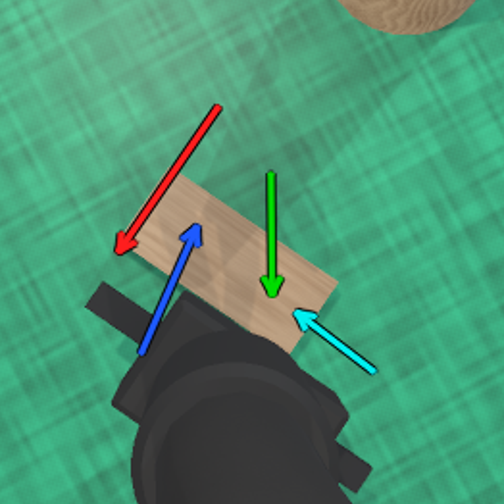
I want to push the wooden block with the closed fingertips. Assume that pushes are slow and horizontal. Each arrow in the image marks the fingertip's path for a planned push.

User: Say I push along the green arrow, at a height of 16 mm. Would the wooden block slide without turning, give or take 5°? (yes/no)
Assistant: no
